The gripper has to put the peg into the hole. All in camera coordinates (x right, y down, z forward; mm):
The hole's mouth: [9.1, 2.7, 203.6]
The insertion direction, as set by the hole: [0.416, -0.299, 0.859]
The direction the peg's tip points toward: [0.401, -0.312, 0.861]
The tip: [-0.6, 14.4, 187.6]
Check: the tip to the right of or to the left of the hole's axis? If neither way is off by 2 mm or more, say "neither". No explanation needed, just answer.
neither

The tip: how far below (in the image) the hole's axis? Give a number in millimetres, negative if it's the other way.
5.8

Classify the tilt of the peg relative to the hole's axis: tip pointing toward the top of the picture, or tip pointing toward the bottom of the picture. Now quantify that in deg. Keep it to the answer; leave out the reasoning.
Up, 1°

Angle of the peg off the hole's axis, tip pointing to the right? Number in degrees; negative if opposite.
-1
